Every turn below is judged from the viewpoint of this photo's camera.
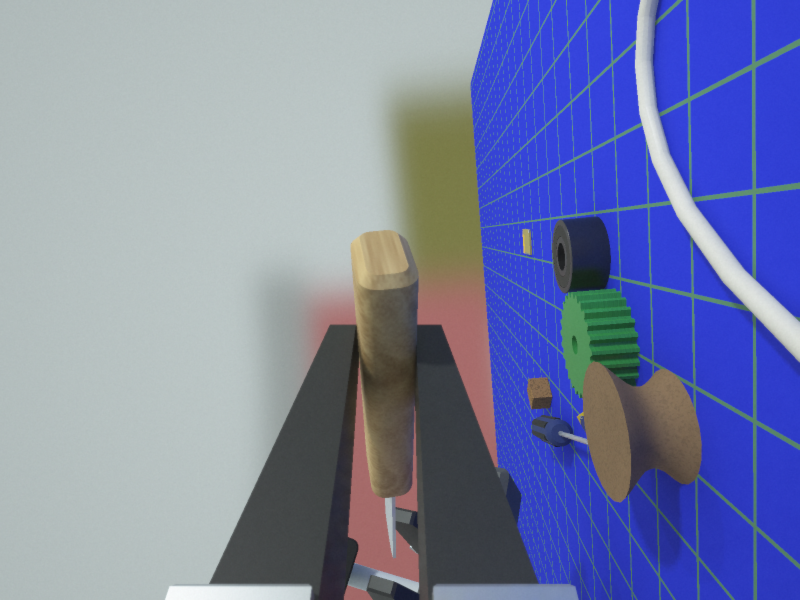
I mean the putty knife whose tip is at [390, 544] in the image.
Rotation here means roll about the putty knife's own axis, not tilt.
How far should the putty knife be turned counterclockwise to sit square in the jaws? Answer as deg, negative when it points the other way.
-10.4
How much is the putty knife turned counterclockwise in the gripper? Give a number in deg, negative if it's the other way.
10.4
